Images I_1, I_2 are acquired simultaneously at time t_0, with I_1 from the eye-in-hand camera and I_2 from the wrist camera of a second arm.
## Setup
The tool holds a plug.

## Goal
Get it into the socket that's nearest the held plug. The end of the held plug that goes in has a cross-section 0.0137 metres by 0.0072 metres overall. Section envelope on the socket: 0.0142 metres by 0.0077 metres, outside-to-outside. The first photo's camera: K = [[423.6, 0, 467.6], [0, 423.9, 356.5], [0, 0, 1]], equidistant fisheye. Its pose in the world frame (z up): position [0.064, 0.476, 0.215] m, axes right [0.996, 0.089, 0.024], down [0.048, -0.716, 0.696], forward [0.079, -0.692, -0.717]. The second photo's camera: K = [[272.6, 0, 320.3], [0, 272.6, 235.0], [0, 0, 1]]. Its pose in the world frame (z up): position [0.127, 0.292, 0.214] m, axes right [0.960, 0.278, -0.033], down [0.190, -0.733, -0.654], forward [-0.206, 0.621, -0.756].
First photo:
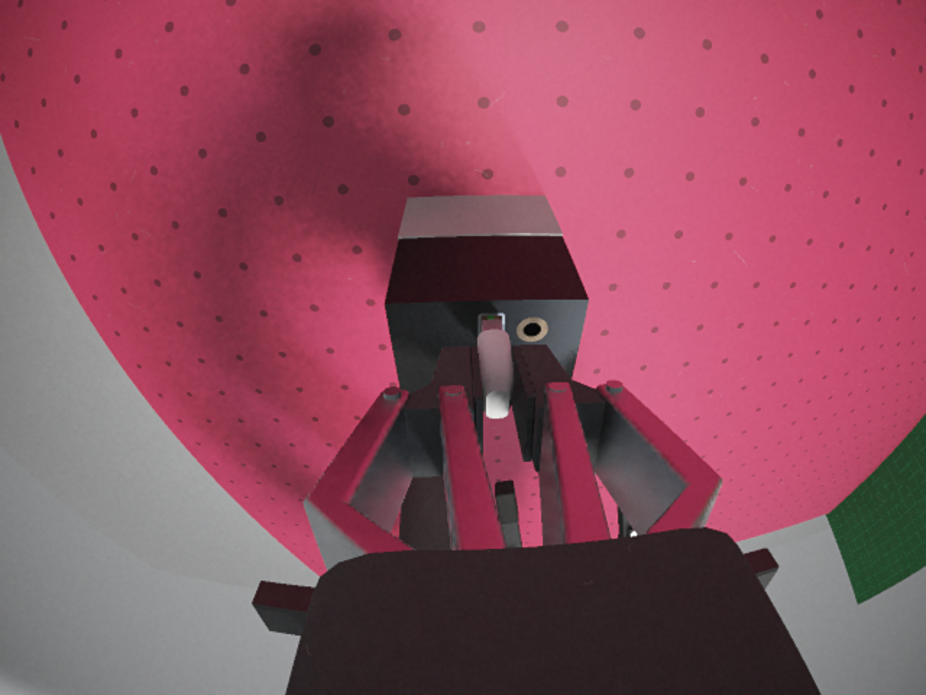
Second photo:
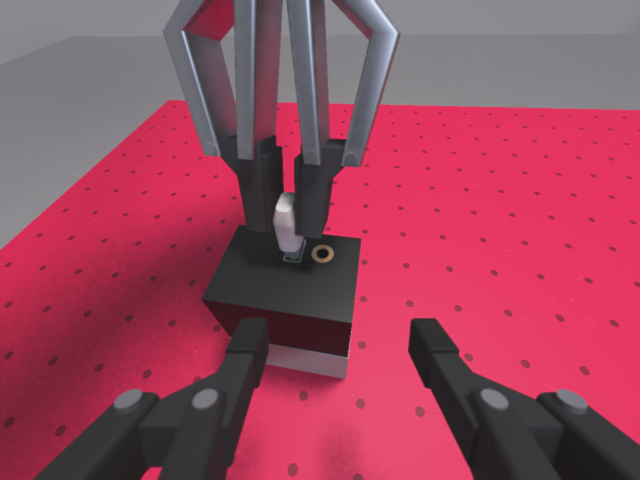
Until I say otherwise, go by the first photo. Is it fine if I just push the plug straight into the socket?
Yes. It's lined up and straight, so slide it straight in.
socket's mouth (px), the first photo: [491, 330]
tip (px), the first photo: [491, 333]
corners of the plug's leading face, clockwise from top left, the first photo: [481, 319], [501, 318], [500, 347], [481, 347]
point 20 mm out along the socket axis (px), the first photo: [494, 369]
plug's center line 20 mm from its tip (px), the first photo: [494, 373]
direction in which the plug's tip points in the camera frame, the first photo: [-0.02, -0.70, 0.72]
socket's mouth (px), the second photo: [294, 250]
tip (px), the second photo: [294, 248]
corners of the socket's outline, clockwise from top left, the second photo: [291, 239], [304, 241], [298, 261], [284, 259]
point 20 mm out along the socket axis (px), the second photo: [290, 225]
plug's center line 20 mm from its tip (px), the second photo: [290, 222]
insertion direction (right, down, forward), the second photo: [0.03, 0.65, 0.76]
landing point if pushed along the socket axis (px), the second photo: [294, 249]
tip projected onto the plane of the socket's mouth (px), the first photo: [491, 330]
